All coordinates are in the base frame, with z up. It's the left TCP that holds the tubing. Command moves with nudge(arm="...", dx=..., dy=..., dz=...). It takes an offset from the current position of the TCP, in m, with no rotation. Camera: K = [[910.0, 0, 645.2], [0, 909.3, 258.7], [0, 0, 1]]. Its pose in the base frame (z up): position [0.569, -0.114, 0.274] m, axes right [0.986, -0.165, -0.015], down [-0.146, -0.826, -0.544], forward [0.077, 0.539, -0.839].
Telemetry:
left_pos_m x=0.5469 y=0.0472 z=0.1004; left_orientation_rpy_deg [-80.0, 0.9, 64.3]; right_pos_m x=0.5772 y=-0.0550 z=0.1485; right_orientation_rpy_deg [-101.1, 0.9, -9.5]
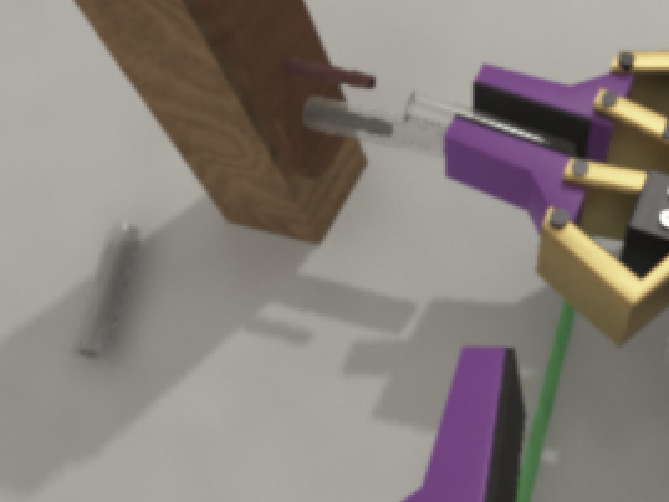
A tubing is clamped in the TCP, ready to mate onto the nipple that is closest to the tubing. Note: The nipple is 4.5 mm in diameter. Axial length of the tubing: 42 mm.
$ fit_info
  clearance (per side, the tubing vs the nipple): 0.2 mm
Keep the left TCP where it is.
nudge(arm="left", dx=0.0000, dy=0.0000, dz=0.0000)
